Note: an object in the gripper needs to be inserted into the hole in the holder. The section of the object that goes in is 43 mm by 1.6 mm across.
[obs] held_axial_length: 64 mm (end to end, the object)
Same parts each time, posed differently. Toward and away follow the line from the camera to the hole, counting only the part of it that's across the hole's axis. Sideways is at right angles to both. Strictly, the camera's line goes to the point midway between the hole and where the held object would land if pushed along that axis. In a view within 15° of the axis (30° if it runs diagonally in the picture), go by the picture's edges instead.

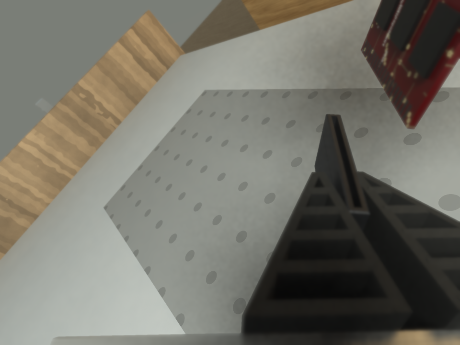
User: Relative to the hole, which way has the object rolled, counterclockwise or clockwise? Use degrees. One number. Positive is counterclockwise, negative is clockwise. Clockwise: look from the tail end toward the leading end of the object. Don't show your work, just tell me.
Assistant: +2

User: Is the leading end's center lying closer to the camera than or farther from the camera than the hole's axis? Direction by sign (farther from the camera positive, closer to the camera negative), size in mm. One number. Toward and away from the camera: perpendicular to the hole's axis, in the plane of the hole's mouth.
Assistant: +6.8

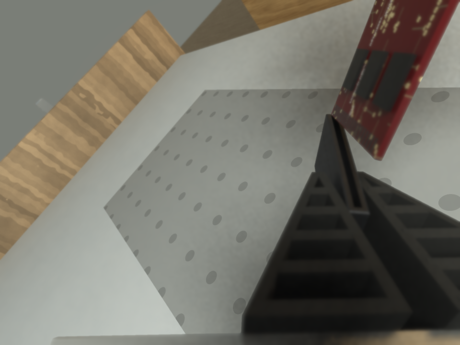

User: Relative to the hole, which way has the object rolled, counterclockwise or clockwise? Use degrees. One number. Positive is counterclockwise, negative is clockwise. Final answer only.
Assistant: 0

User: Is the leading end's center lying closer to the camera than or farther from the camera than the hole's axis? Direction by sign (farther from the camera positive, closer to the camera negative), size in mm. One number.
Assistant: 0.0

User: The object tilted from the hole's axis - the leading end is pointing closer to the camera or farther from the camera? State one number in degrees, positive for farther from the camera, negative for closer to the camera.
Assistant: -20

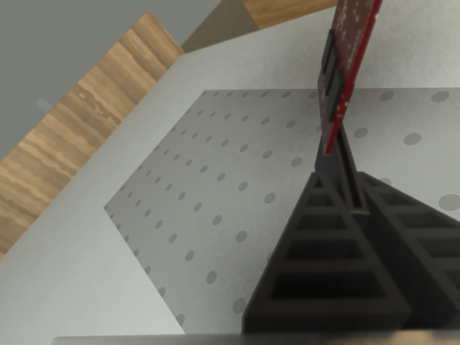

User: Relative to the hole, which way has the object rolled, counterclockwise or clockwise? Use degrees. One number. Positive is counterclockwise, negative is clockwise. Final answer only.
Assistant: -2

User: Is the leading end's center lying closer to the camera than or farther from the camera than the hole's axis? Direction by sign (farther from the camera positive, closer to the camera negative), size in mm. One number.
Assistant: +17.4

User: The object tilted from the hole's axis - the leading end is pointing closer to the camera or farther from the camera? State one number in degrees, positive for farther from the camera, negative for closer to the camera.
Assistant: +3

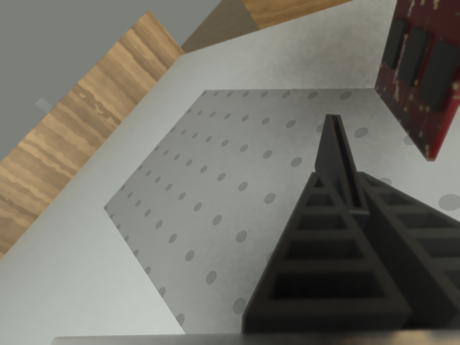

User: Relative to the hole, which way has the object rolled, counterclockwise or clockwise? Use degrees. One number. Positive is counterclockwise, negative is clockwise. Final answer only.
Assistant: 0

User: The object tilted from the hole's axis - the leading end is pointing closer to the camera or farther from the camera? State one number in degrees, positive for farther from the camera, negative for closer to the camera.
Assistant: -5

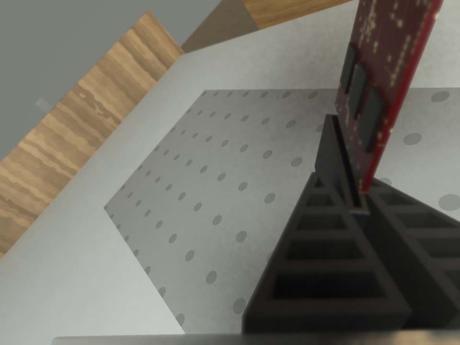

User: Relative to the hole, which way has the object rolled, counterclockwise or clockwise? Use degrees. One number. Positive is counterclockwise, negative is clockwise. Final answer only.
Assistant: 0

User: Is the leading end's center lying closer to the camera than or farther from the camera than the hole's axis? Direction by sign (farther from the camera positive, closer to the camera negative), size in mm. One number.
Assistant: 0.0

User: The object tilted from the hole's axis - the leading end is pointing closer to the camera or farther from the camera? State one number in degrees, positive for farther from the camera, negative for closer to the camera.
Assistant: 0

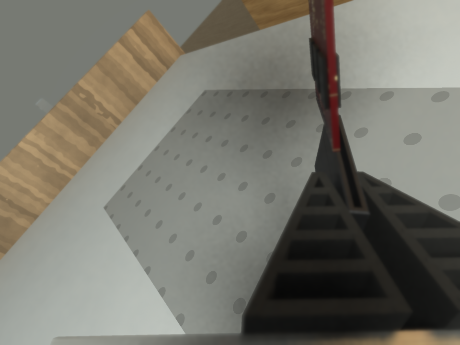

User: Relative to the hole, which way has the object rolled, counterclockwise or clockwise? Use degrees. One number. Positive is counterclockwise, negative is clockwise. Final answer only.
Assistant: 0

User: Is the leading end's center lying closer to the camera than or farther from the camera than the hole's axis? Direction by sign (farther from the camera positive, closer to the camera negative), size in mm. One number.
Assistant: +5.7

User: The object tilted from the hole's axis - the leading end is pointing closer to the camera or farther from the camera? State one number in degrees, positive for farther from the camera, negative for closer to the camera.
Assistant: -7

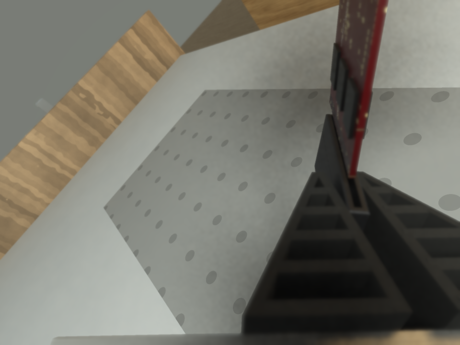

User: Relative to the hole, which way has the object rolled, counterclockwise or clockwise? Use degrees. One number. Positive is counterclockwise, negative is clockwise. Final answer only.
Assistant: -1

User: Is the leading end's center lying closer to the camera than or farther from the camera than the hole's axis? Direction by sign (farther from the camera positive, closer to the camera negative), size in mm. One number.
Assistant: +6.0

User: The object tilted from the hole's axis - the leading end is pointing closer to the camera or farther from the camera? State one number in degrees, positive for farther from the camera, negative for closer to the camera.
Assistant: 0

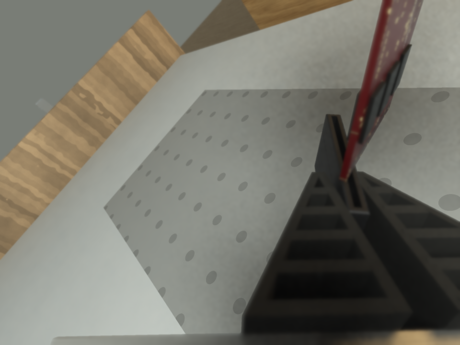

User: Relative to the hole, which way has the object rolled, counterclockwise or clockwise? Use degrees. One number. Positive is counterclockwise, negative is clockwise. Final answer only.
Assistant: -28

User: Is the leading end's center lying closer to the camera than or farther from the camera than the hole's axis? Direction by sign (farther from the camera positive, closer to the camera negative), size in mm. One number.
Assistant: +4.4
